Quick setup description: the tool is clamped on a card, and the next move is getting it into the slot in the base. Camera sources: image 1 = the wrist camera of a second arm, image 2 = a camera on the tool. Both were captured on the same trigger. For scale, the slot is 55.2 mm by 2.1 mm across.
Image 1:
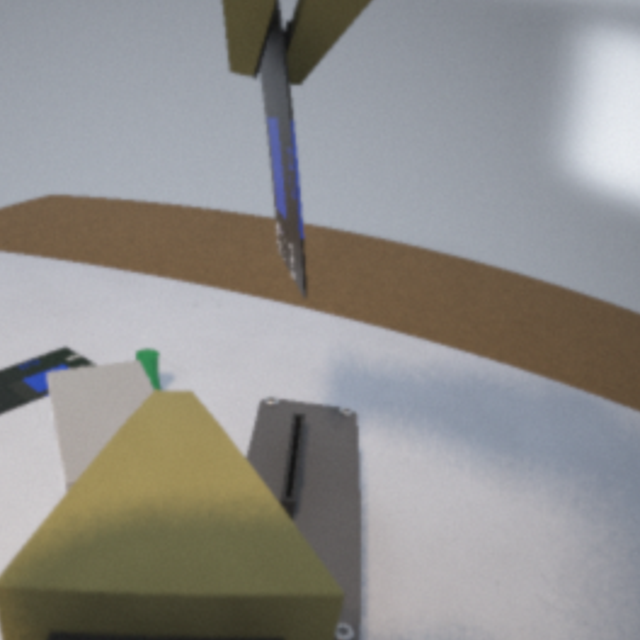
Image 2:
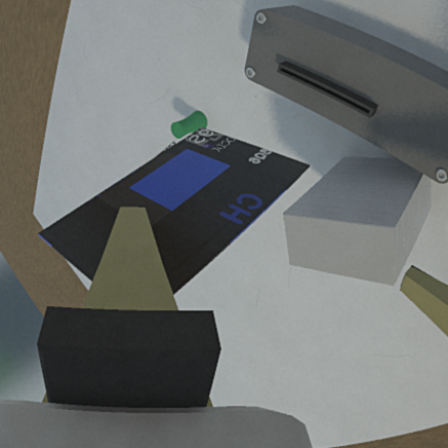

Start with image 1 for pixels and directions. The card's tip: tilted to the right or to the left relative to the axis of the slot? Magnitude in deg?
8° right
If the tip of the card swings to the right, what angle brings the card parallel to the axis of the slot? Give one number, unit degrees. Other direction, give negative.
-8
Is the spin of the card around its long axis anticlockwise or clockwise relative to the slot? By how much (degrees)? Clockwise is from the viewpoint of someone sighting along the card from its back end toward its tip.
12° anticlockwise
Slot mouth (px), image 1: (294,452)
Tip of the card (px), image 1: (290,271)
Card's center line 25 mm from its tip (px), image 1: (285,195)
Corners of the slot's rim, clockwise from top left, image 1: (296,415), (301,416), (291,497), (285,496)
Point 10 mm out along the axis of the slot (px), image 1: (297,430)
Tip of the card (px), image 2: (251,144)
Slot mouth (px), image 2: (323,89)
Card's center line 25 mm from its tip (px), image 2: (213,174)
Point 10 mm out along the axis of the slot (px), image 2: (315,93)
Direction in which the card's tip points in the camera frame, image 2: [0.74, -0.49, 0.46]
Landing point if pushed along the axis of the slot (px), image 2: (320,103)
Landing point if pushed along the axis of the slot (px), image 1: (273,450)
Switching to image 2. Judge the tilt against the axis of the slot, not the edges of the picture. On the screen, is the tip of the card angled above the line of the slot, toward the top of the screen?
Yes
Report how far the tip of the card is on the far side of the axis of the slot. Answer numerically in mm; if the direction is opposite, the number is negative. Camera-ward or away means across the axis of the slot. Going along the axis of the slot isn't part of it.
+5.7
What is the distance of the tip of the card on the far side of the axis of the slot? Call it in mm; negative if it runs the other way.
+5.7
